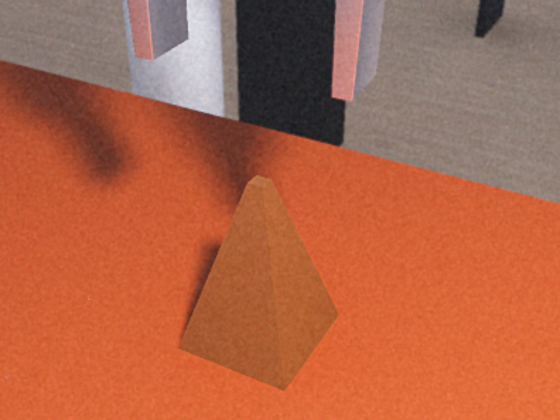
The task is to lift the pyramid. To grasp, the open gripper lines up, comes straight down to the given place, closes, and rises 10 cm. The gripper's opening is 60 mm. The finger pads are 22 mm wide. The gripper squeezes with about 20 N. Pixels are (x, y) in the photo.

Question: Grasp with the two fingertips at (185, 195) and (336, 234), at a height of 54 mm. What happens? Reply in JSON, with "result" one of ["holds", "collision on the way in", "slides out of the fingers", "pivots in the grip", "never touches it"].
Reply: {"result": "holds"}
